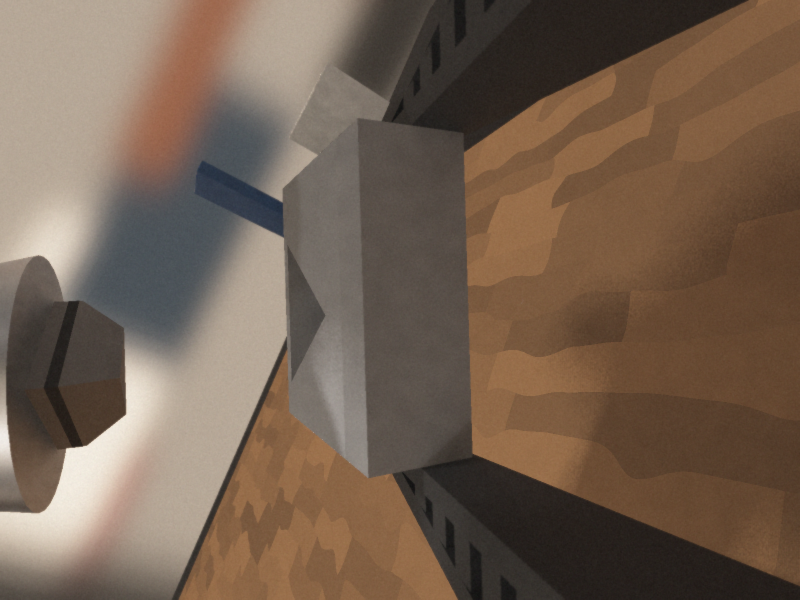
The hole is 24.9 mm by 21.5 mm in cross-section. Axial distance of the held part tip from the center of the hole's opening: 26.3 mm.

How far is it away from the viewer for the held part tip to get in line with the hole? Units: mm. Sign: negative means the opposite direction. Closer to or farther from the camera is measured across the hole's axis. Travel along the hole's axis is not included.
-3.3

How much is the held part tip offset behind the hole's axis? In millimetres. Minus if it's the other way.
3.3

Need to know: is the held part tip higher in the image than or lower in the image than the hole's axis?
Lower

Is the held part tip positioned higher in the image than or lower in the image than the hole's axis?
Lower

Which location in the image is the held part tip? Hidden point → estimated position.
x=123, y=373

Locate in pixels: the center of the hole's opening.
x=299, y=313

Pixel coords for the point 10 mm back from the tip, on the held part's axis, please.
x=42, y=379

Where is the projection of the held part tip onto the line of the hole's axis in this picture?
x=120, y=321

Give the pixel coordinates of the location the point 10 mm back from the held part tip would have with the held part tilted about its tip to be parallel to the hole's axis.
x=42, y=379

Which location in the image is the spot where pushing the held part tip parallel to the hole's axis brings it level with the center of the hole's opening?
x=296, y=358
